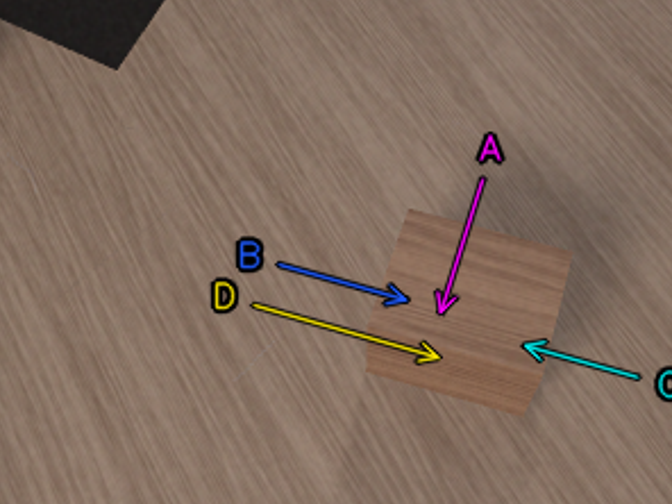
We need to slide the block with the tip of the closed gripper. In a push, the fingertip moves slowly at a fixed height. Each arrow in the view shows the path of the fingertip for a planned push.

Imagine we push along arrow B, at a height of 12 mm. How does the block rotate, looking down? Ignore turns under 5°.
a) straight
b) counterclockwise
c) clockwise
a

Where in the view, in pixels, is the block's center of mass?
(466, 313)

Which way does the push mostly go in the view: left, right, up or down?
right
